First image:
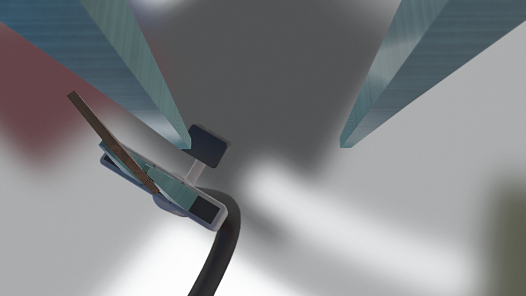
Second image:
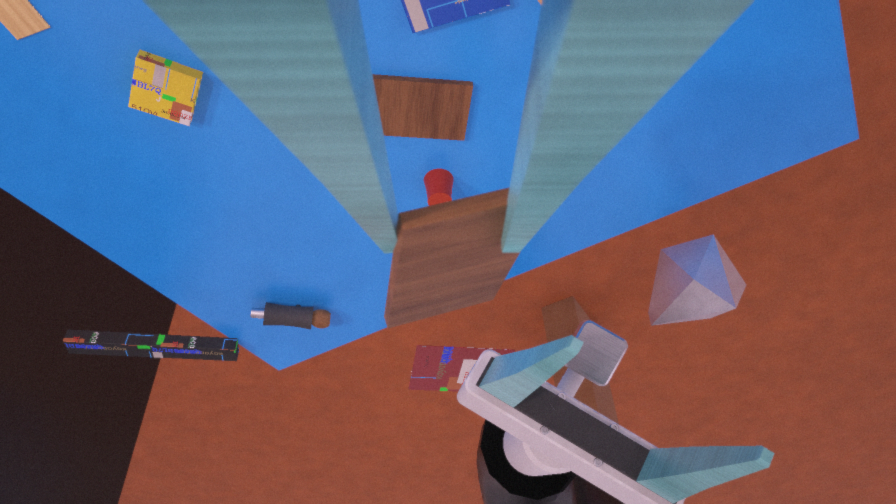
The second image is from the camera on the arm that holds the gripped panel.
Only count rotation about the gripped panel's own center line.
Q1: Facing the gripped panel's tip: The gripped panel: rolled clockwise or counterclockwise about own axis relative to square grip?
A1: Clockwise
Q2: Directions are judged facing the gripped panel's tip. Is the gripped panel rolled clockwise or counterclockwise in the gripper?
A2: Clockwise
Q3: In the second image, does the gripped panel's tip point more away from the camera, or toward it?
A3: Away
